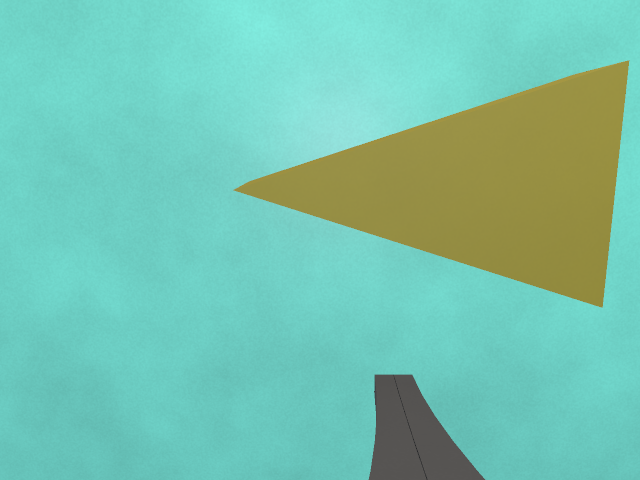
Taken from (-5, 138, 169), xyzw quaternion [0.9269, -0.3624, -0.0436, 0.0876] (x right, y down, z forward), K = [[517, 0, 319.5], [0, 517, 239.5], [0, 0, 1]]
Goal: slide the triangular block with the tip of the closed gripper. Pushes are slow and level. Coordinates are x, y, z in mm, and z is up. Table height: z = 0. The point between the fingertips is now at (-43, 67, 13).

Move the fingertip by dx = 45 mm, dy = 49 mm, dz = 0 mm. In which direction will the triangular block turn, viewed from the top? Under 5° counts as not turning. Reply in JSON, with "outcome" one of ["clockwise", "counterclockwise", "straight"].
{"outcome": "clockwise"}

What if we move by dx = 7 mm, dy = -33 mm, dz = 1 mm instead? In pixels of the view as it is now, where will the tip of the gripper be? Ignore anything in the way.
(473, 438)
